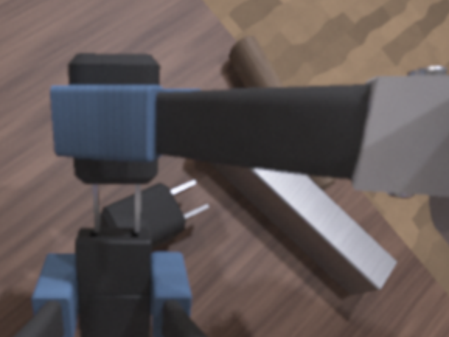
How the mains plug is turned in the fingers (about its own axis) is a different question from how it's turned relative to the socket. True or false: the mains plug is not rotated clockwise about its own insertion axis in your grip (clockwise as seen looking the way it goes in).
True
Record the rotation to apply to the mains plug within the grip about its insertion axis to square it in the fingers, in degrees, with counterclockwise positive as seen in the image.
-24°
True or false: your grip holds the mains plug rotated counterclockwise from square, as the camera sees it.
True
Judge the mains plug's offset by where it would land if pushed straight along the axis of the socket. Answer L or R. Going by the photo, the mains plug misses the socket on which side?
R
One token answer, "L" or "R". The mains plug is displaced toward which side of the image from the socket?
R
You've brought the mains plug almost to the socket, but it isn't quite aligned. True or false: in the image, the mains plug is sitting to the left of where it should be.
False
